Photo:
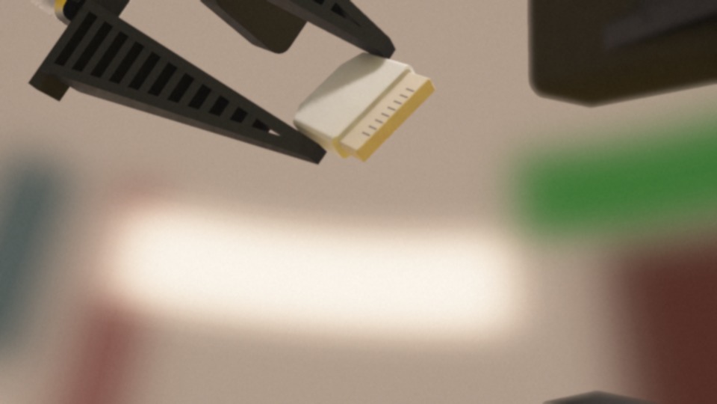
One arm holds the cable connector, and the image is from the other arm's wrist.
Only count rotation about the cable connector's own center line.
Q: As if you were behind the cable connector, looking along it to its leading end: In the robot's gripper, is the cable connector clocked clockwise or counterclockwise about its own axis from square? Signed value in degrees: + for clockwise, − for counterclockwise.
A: -14
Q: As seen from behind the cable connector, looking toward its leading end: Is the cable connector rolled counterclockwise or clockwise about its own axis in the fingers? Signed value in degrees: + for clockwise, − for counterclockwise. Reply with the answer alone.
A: -14
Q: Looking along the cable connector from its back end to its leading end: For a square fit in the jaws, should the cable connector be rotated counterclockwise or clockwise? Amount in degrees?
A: 14 deg clockwise
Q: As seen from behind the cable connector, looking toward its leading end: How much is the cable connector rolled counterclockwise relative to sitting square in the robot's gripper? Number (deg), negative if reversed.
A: 14
